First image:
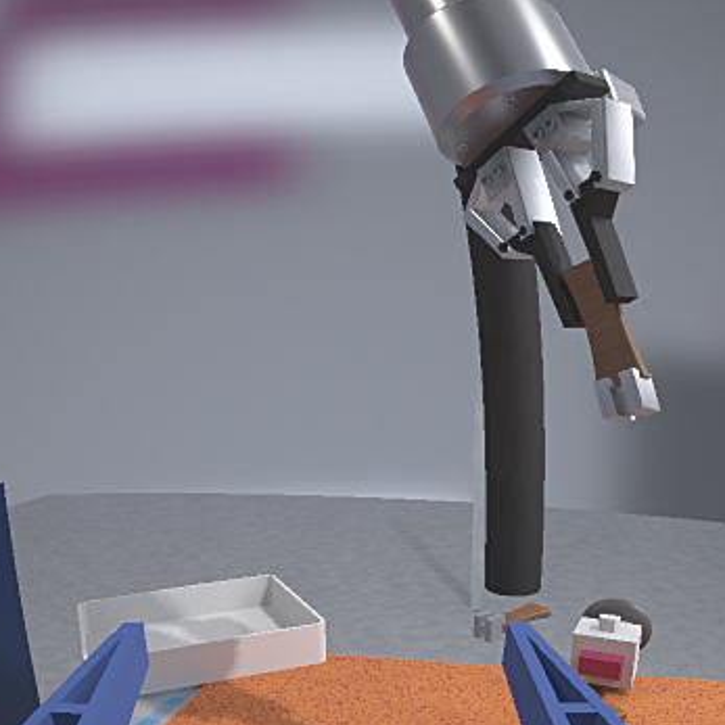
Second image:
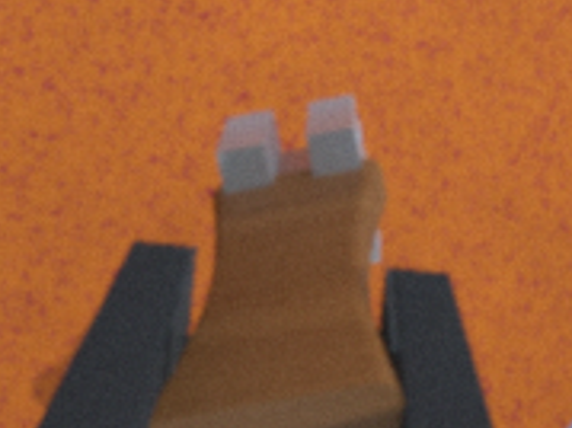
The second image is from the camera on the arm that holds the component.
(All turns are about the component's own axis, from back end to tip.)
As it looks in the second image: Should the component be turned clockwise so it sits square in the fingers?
yes
